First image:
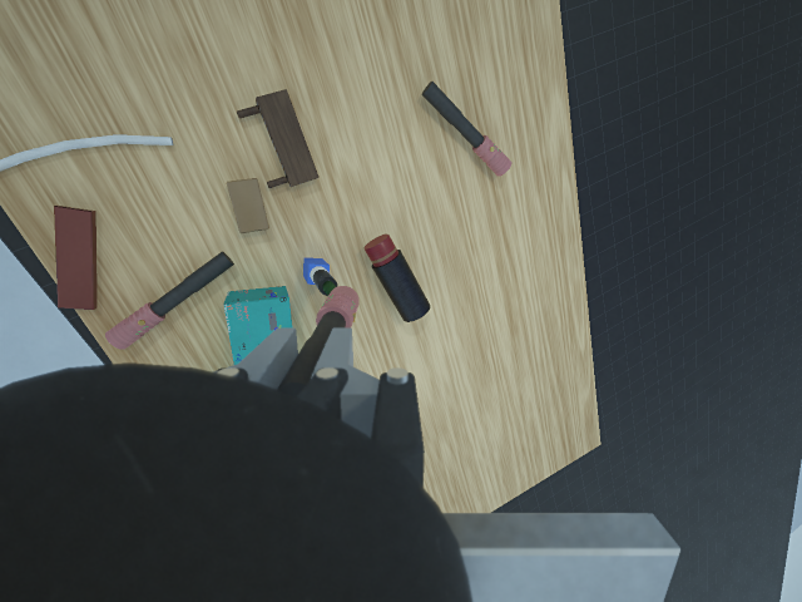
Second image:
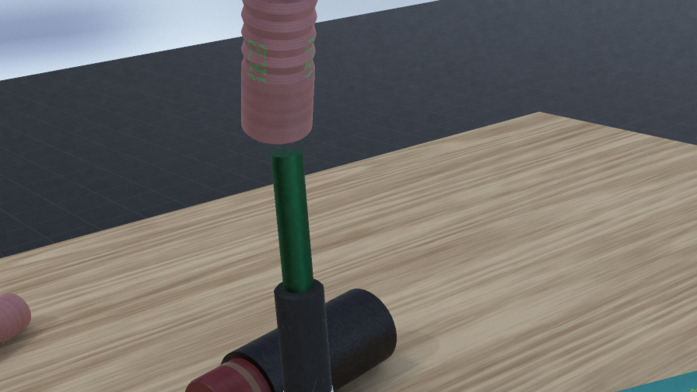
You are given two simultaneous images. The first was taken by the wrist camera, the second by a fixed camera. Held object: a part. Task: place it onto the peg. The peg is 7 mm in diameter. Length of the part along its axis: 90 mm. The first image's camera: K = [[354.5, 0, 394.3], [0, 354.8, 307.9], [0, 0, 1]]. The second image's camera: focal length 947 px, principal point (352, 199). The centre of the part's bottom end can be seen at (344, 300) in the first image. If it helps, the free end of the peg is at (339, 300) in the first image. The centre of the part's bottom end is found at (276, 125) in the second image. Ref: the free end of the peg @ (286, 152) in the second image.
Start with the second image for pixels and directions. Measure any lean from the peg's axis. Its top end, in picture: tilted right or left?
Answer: right
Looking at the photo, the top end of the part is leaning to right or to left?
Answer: right
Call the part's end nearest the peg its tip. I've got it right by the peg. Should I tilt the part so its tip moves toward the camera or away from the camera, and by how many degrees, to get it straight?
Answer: Tip toward the camera, 19°
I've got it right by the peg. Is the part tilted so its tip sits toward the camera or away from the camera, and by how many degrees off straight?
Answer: Tip away from the camera, 19°
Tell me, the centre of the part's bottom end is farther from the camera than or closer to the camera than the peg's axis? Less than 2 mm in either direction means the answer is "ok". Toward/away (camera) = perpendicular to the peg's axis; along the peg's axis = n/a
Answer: ok
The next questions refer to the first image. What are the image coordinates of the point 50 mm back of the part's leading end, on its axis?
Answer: (325, 340)
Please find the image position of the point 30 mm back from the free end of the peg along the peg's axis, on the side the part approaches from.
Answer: (353, 317)
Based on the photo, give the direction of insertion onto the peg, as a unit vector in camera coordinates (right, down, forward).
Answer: [-0.34, -0.27, 0.90]
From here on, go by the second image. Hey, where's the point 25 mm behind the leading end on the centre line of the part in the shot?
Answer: (279, 19)
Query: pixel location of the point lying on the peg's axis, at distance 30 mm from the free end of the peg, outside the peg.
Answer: (273, 12)
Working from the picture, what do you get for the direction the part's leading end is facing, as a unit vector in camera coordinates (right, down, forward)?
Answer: [-0.07, 0.79, 0.61]
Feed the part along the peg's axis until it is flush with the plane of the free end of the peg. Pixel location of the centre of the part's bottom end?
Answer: (279, 152)
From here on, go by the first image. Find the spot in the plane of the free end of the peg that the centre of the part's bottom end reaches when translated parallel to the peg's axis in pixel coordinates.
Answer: (341, 297)
